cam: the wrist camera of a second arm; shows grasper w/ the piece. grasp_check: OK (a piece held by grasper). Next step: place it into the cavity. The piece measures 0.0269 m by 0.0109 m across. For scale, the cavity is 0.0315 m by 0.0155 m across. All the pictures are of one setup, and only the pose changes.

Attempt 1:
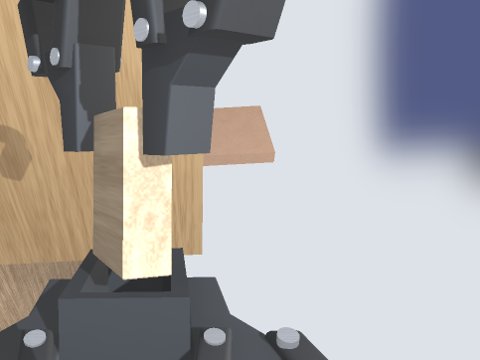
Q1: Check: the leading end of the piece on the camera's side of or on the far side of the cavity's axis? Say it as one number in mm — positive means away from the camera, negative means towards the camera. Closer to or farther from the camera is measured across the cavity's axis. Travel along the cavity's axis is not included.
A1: -6.1
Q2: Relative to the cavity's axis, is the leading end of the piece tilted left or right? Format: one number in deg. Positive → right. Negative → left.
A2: -1
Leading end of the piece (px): (128, 264)
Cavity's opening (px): (131, 268)
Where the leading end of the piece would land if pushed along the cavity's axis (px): (128, 276)

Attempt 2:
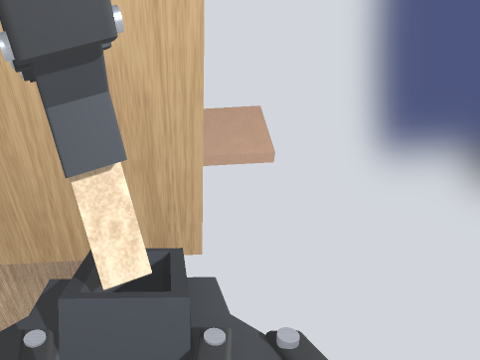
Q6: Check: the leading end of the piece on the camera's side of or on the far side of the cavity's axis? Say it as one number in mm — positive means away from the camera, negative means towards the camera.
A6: -4.4
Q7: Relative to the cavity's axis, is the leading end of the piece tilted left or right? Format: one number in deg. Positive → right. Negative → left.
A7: 15
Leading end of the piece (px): (119, 262)
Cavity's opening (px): (131, 268)
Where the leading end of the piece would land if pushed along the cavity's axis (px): (119, 274)
